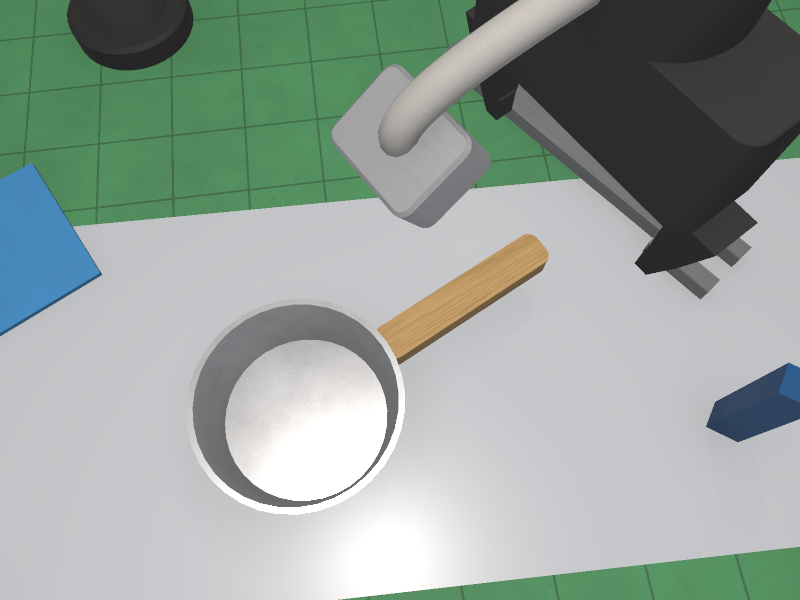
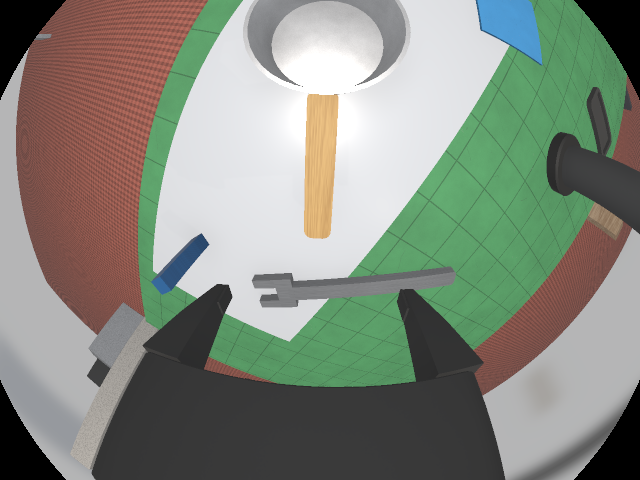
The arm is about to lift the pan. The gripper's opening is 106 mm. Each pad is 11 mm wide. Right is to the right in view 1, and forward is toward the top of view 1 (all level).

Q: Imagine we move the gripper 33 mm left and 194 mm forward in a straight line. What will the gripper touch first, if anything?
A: Nothing
